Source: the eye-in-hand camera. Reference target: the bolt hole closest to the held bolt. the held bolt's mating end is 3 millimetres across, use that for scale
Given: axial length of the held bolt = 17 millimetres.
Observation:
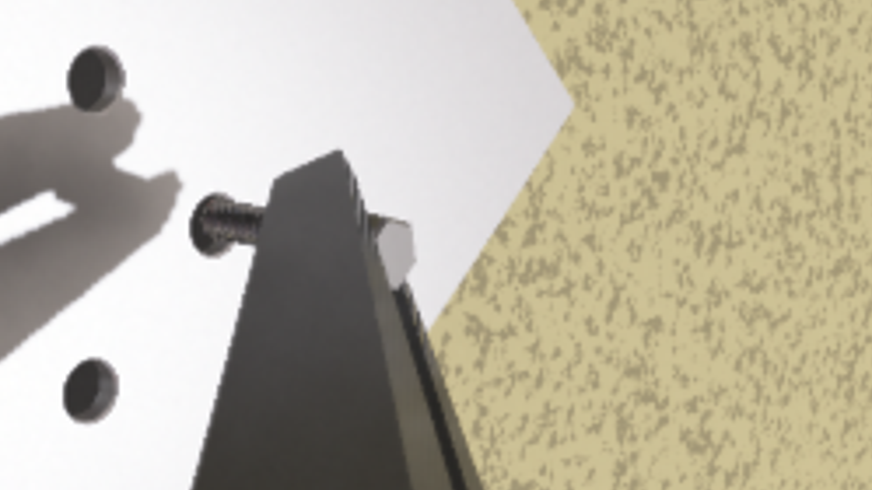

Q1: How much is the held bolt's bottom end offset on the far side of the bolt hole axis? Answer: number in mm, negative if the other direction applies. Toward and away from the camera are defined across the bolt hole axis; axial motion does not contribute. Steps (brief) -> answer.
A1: Leading end at (216, 217), bolt hole at (215, 225)
Gap along the axis ≈ 4.7 mm
Pushed straight in, it lands at (175, 210)
Its miss has a component of 42.0 px to the near side
Scale that way ≈ 10.42 px/mm
Offset = 42.0 / 10.42 = 4.0 mm
=> -4.0

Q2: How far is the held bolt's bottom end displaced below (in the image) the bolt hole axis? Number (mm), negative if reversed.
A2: -0.6

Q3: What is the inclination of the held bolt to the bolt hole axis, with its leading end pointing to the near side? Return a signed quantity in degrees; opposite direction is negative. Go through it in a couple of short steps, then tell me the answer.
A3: If it were straight, the held bolt would be seen about 40° from end-on
It's seen about 42° from end-on
Its rear end leans 42 - 40 = 2° to the far side, so its leading end points to the near side
=> 2

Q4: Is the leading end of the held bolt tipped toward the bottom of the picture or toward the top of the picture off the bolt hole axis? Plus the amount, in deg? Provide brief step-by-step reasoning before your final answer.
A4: Leading end at (216, 217)
10 mm back along its center line: (314, 238)
If it were straight, that would be at (311, 235)
The difference has a component of 2.5 px toward the bottom of the picture
At about 15.02 px/mm, that's 2.5 / 15.02 = 0.2 mm
Its rear end leans asin(0.2 / 10) = 1° that way, so its leading end points toward the top of the picture
=> 1° up
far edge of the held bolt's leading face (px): (231, 220)
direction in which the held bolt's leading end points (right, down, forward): [-0.61, -0.13, 0.78]
